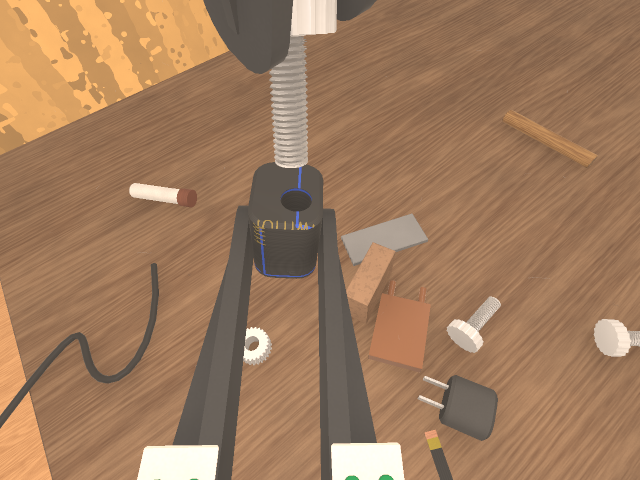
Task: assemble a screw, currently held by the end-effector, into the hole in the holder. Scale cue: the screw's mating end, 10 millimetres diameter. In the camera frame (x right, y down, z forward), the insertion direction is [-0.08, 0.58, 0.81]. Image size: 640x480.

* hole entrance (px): x=296, y=199
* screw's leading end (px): x=291, y=162
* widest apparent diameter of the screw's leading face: 33 px
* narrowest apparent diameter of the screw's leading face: 12 px
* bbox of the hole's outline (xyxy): [280, 188, 312, 211]
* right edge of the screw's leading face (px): x=307, y=162
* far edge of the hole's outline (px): x=296, y=188
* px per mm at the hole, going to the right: 2.9
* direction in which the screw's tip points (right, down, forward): [-0.01, 0.83, 0.56]
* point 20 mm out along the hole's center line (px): x=298, y=153
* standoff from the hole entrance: 19 mm
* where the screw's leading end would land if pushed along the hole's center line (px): x=290, y=205
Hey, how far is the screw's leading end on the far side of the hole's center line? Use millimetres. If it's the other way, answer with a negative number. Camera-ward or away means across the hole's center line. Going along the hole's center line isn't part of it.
-3
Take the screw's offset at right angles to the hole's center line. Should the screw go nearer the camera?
No
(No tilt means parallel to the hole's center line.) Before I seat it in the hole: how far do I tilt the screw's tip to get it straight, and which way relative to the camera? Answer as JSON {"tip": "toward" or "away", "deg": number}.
{"tip": "away", "deg": 20}
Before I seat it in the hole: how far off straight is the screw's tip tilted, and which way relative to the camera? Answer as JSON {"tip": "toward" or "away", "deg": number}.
{"tip": "toward", "deg": 20}
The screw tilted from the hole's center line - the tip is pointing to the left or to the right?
right
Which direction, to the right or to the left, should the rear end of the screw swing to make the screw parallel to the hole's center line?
right
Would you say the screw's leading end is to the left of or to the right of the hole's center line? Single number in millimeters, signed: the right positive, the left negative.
-2
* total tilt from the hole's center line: 21°
